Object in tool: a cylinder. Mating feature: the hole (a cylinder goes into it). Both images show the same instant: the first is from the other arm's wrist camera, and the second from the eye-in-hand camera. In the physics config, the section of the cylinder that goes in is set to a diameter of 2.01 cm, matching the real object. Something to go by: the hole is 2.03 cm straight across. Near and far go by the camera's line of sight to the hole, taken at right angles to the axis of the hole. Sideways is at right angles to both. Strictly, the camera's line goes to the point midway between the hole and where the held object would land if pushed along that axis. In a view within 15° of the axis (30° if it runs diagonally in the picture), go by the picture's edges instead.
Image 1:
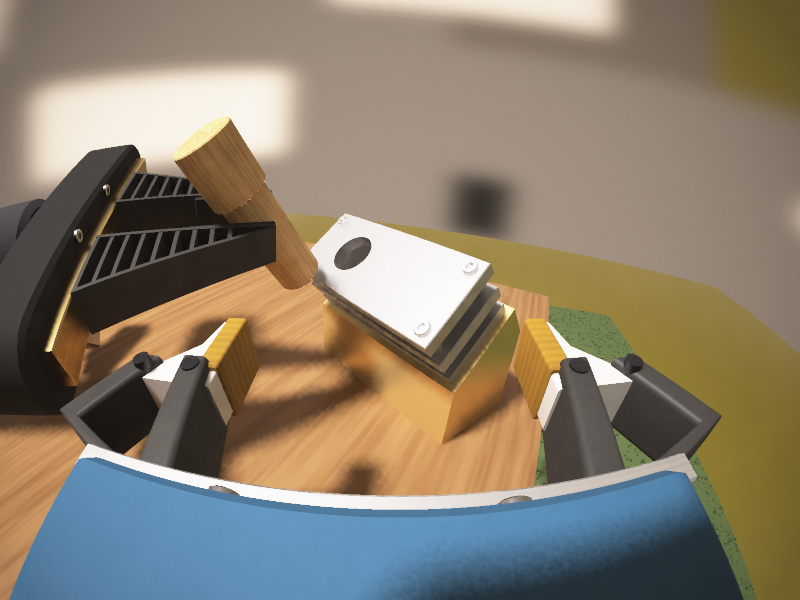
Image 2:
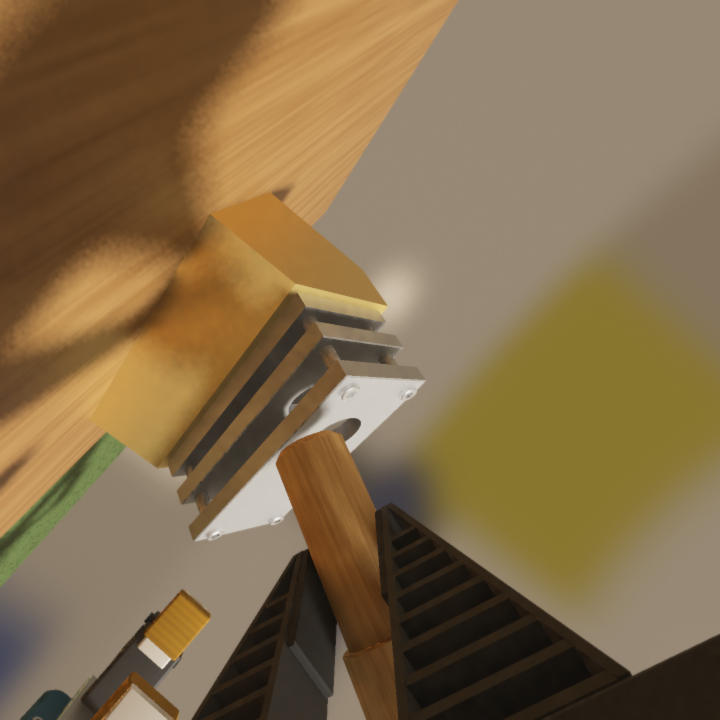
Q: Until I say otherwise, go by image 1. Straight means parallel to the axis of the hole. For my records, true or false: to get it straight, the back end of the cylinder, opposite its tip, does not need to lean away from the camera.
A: False

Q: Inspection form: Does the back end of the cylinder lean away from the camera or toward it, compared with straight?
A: The back end leans 7° toward the camera.

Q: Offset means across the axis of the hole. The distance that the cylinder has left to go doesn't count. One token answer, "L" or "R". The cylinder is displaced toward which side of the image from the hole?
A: L

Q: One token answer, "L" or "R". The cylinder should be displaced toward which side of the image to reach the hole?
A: R
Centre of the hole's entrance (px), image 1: (352, 252)
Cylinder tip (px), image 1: (300, 274)
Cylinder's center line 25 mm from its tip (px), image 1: (273, 238)
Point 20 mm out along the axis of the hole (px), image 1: (330, 223)
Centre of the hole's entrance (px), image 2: (334, 436)
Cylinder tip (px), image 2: (306, 443)
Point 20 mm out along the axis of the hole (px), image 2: (362, 488)
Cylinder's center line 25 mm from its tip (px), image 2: (342, 528)
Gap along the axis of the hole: 7.3 mm
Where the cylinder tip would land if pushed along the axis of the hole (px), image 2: (296, 422)
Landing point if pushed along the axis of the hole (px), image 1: (309, 283)
